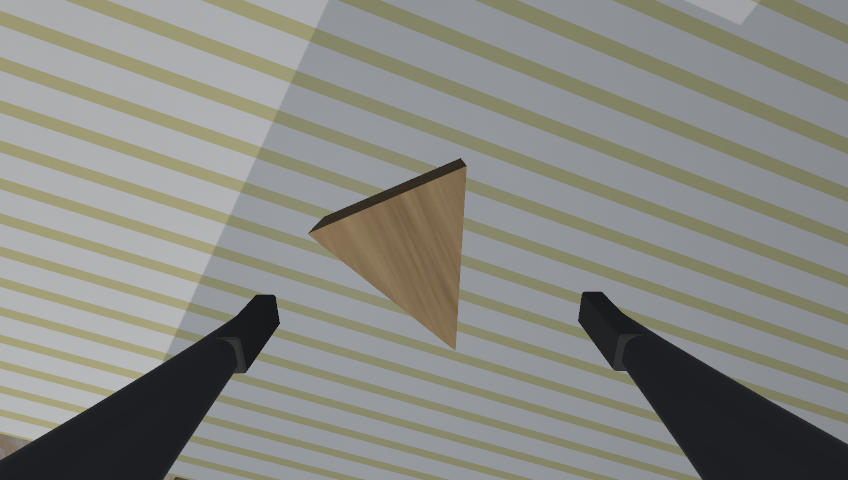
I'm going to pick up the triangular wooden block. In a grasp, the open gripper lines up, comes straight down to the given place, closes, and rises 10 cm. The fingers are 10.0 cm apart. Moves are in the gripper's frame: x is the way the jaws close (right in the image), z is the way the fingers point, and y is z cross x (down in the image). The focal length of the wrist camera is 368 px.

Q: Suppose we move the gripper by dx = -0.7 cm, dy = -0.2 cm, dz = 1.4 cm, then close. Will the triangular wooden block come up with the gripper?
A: Yes.

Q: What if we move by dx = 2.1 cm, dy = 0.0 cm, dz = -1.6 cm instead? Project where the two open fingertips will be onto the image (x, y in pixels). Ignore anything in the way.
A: [329, 336] and [674, 333]
